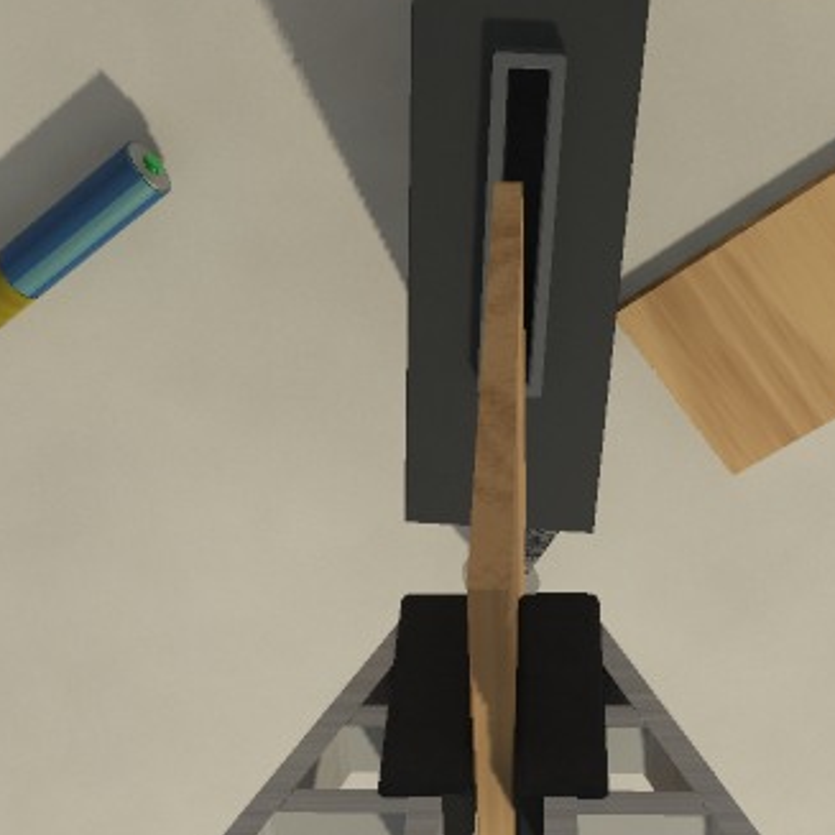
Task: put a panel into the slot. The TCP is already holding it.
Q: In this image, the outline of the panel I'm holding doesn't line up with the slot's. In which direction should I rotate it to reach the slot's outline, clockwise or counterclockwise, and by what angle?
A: Clockwise, 3.9°.
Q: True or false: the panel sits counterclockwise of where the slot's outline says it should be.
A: True.
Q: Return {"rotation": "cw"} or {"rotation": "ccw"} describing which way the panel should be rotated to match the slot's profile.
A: {"rotation": "cw"}
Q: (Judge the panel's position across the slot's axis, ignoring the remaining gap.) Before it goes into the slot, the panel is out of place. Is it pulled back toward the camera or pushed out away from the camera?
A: Pushed out
